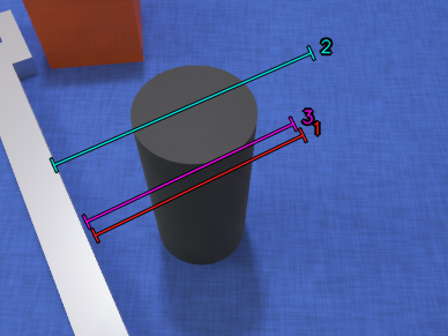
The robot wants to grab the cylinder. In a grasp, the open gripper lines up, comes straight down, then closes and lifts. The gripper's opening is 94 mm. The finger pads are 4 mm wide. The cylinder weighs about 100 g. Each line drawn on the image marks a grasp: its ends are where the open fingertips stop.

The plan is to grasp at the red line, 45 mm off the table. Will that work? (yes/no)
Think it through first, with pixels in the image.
Open fingertips: (95, 235) and (302, 135)
Way in: clear.
The fingers overlap it by 36 mm from their tips.
Width at the pads: 40 mm
Once gripped, the pads press on it about 5° from head-on.
Weight: about 100 g
Center of mass: (198, 179), 5 mm horizontally from the middle of where it's gripped
The pads can hold that.
Answer: yes
